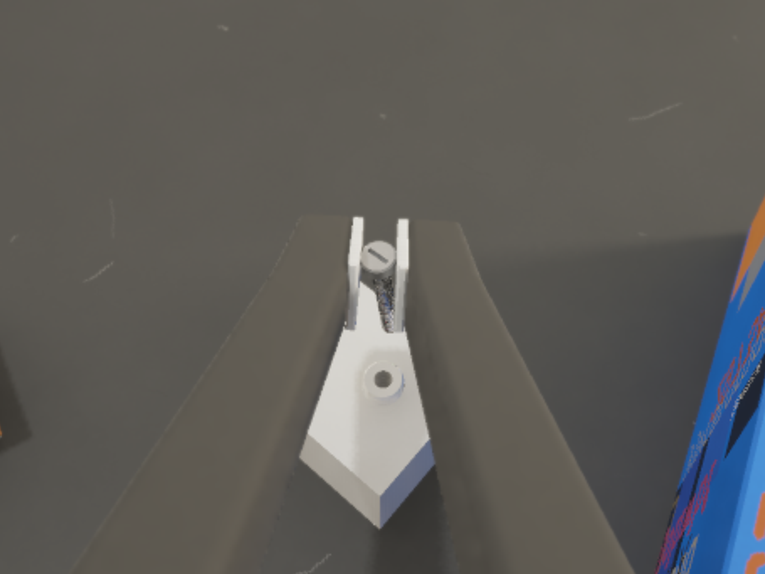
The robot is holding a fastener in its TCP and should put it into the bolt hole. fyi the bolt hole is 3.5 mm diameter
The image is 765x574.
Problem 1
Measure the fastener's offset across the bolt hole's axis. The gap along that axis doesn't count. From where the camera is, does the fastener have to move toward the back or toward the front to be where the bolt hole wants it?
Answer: back

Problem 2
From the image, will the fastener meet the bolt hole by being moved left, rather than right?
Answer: Yes

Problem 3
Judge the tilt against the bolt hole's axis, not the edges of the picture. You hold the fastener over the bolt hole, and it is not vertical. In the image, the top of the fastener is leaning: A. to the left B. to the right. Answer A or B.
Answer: A
